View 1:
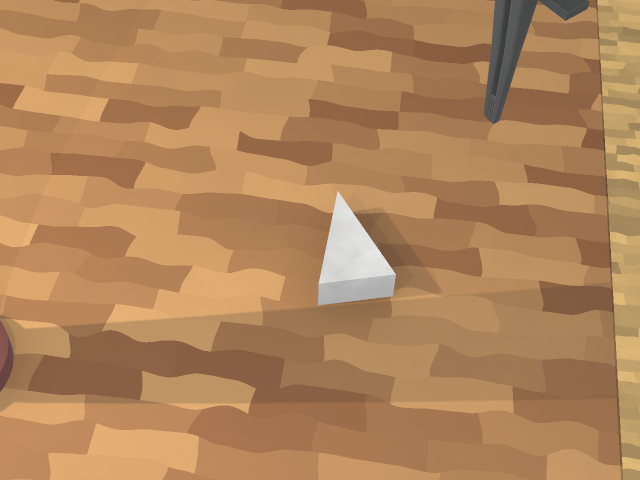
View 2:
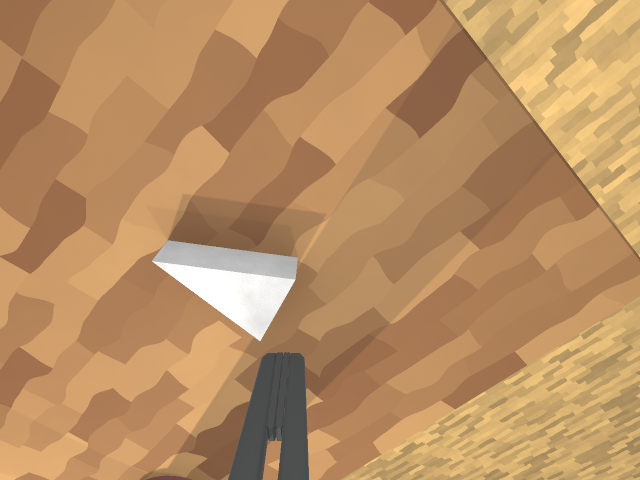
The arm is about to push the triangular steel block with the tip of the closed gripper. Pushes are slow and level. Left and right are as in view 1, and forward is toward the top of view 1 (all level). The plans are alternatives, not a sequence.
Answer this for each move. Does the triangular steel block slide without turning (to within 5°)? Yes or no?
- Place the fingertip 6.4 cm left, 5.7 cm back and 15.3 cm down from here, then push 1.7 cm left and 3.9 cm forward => Yes
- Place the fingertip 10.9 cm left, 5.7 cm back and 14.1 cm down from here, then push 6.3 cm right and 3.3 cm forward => No
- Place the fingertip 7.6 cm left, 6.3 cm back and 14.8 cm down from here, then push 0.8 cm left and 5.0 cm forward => Yes
